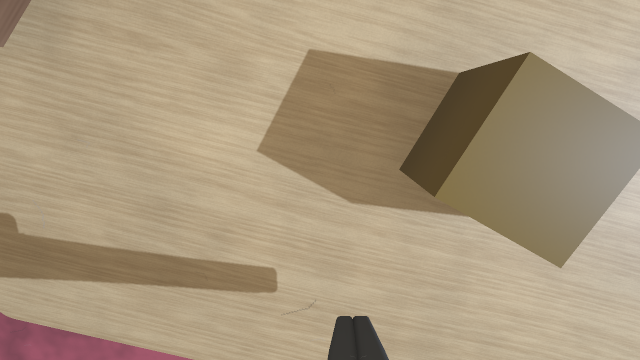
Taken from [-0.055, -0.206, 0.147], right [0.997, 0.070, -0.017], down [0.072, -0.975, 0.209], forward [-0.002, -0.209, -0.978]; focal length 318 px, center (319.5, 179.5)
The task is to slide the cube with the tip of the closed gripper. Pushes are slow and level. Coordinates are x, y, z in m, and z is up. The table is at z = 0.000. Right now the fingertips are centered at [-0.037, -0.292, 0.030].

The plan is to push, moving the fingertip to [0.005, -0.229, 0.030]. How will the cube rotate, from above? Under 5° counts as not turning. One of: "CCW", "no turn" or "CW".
no turn

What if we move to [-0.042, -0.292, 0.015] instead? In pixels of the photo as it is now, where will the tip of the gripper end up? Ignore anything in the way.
[339, 305]

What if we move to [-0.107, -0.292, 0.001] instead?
[210, 279]

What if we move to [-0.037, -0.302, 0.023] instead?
[349, 334]

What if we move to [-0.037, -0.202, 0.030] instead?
[375, 104]

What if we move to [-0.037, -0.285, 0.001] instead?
[349, 275]
